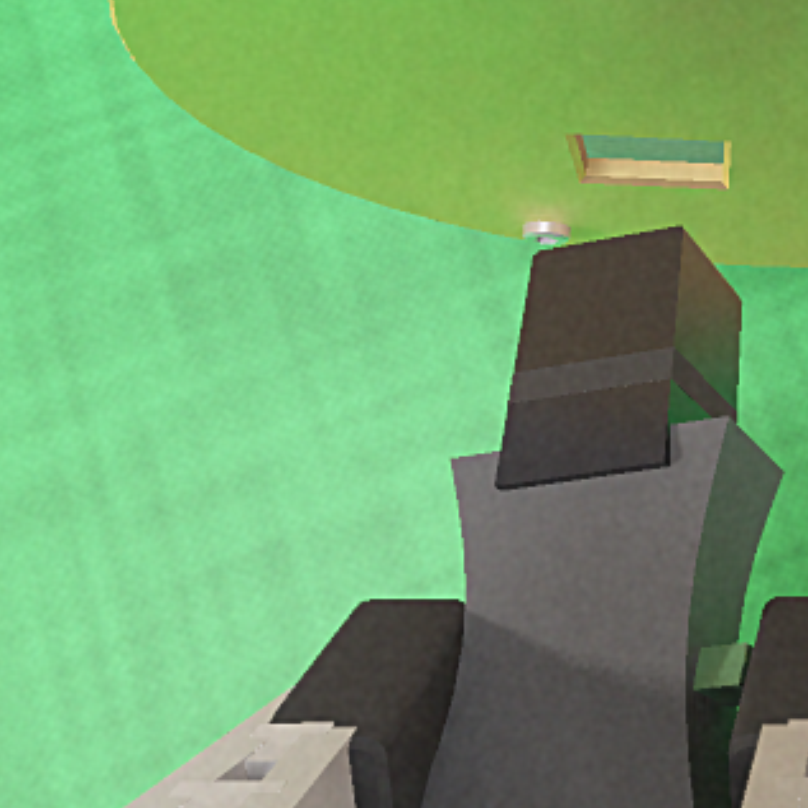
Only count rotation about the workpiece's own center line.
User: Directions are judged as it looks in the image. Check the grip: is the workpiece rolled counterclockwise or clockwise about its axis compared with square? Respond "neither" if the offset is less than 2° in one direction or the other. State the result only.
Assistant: Counterclockwise
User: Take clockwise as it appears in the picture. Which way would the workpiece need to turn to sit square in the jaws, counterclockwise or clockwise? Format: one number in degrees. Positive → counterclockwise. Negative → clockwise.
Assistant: -12.5
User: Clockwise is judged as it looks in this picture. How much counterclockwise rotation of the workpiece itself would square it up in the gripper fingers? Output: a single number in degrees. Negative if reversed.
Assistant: -12.5
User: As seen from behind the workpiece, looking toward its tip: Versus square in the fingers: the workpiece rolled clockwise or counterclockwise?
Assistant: Counterclockwise
